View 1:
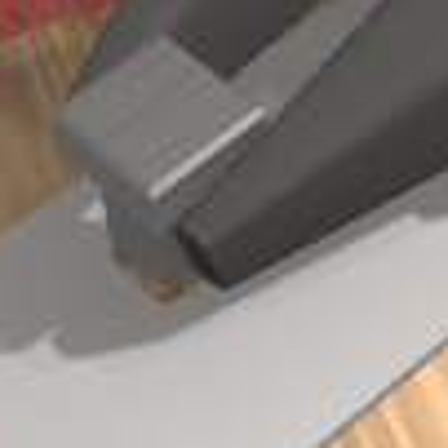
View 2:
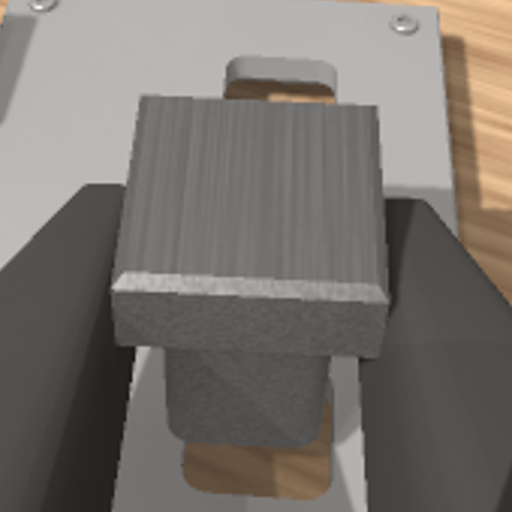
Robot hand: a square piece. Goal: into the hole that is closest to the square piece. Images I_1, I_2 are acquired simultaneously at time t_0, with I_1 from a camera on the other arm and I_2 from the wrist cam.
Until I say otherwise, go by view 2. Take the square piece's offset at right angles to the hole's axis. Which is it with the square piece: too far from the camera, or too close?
Too far from the camera, 1.1 mm.
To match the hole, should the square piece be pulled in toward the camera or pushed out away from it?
Pulled in
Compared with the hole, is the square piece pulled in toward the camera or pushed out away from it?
Pushed out
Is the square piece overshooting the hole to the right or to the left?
left
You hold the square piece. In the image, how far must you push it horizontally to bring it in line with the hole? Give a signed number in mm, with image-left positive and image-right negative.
-1.7 mm
